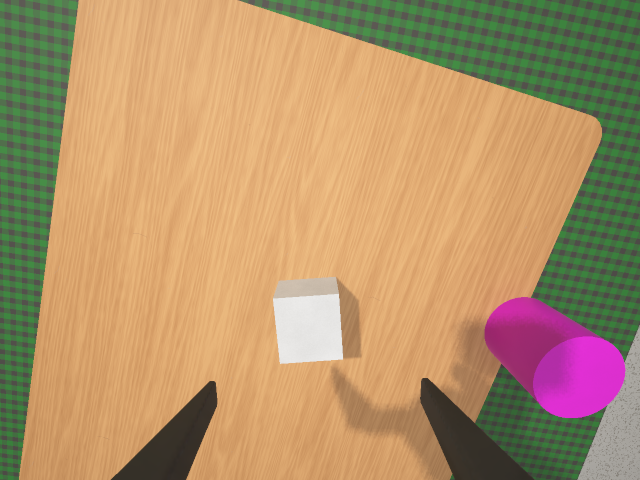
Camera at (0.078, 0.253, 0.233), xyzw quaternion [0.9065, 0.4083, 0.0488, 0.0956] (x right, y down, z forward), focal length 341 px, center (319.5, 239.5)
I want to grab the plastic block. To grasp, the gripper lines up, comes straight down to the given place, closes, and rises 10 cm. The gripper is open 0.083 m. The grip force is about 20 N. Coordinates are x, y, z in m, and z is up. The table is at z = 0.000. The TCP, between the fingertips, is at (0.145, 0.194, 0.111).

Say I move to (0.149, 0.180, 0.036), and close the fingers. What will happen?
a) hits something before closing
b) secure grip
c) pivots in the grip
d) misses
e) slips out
d

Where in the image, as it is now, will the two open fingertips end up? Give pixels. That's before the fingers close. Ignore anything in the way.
(239, 330) and (371, 329)
